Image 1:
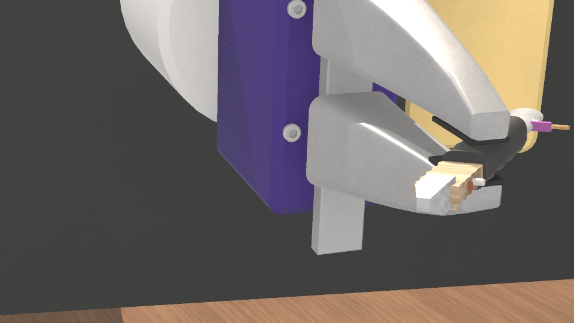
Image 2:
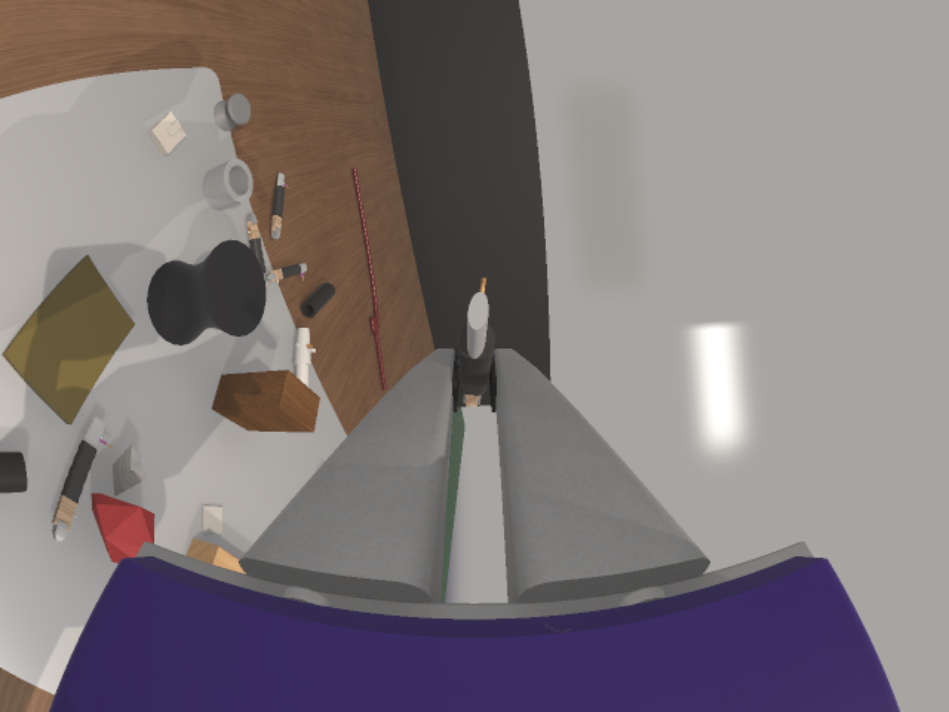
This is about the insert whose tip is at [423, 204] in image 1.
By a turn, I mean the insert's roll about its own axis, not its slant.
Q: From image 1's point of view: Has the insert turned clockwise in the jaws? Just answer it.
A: No

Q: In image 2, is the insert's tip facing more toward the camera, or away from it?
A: Away

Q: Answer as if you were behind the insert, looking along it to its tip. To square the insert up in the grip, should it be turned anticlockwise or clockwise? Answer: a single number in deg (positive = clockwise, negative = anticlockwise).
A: -7

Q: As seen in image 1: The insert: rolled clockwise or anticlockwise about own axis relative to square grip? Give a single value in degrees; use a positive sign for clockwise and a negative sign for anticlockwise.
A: -7
